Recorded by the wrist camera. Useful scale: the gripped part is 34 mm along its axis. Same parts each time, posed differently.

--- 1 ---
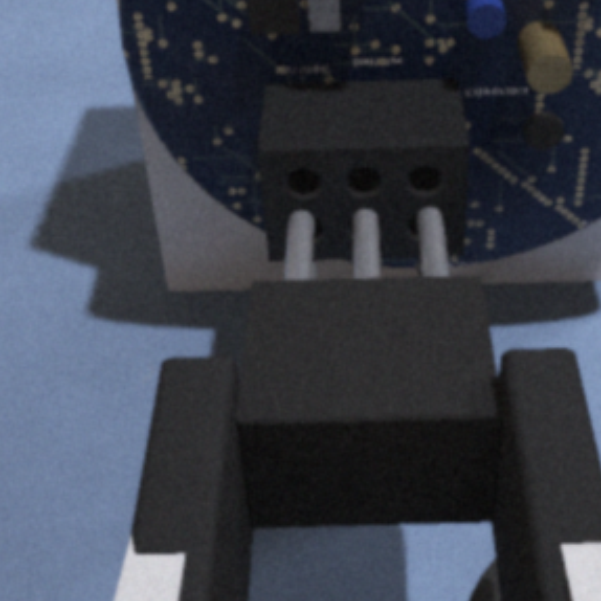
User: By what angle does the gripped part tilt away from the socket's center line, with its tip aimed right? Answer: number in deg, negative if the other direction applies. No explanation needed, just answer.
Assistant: 0

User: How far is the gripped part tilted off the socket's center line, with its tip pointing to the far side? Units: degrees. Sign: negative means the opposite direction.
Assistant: 0

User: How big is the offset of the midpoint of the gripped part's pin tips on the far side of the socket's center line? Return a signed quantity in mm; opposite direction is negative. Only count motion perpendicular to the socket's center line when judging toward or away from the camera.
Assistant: 0.3

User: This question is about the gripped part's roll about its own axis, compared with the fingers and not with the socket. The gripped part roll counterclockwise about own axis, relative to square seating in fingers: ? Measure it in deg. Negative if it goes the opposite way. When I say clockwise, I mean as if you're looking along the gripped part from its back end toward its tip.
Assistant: 0
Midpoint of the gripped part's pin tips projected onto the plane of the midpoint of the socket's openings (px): (365, 207)

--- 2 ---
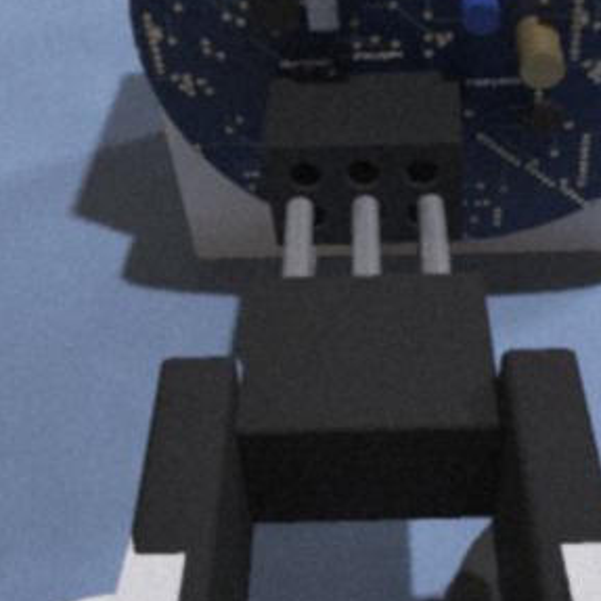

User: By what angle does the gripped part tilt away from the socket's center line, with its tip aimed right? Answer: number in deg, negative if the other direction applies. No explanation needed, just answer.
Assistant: -3

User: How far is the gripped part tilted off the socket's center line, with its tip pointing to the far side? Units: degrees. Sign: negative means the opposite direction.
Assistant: 0

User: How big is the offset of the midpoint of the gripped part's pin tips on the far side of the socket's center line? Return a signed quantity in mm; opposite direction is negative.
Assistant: -6.0

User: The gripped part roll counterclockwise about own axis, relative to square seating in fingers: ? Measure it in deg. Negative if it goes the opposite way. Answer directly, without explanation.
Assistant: 0
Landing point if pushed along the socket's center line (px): (368, 164)

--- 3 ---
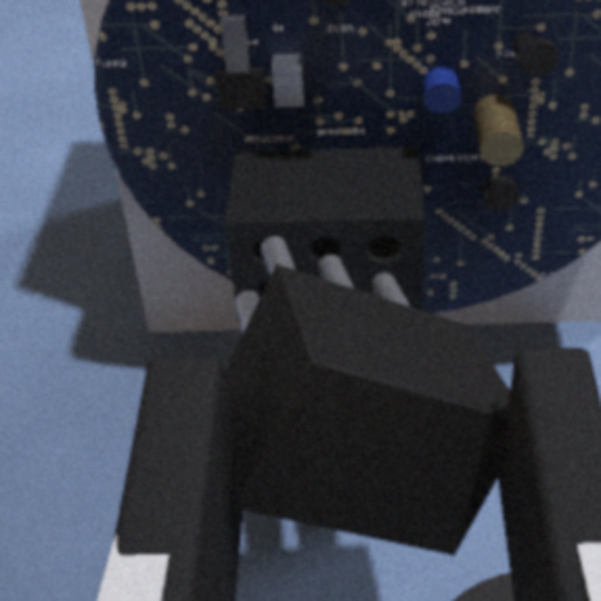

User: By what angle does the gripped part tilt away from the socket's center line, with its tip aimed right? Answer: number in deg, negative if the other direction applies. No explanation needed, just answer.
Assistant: -13

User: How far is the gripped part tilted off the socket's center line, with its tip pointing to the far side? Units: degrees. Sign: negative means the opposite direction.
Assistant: 16

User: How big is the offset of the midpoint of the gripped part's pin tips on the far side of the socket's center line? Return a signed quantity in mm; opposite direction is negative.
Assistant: -5.6

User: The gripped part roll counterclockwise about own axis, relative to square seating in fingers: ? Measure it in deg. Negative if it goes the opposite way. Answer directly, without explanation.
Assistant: -28
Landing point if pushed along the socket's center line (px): (318, 242)

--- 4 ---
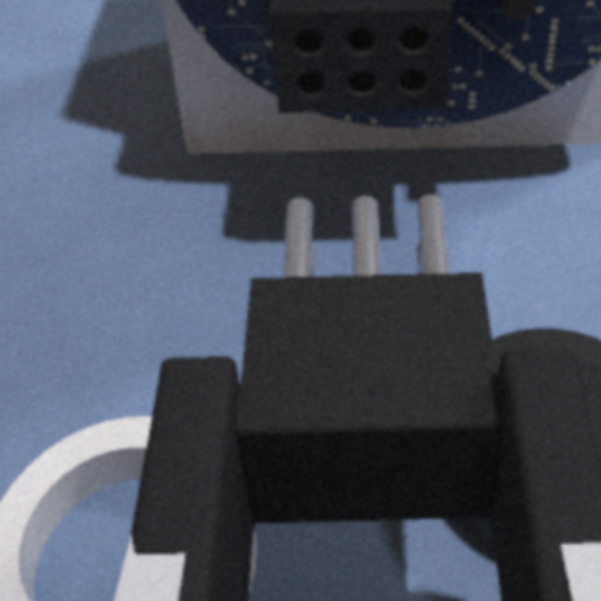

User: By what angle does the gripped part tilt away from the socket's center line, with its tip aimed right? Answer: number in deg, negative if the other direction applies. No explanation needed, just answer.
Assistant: 0

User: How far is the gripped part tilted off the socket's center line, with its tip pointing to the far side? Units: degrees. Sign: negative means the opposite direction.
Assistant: 0

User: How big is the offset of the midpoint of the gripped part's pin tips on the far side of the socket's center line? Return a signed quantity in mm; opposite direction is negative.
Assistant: 0.0

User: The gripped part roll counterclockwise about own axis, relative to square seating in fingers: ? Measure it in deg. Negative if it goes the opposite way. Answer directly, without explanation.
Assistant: 0
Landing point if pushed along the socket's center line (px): (361, 63)
